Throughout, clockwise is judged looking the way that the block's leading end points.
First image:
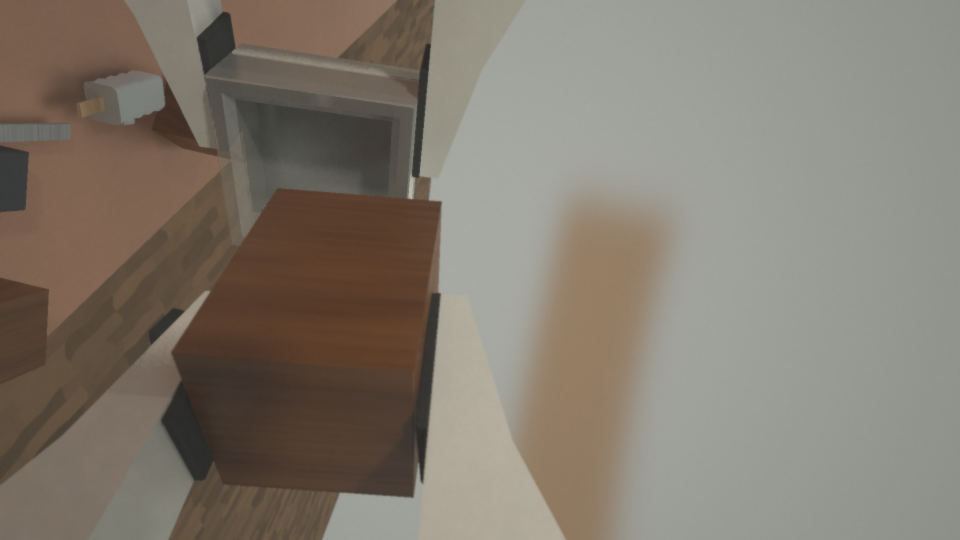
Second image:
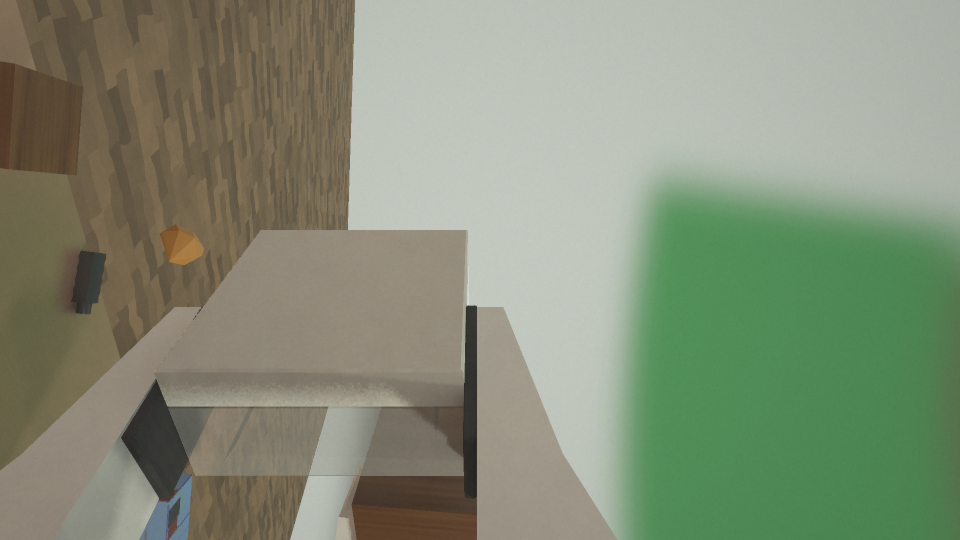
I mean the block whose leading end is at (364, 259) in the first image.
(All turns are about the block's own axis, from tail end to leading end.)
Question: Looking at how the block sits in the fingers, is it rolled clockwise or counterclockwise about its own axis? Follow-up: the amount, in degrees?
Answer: Clockwise, 3°
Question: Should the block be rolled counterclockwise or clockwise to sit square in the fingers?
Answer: Counterclockwise
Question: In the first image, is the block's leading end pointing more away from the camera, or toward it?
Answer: Away
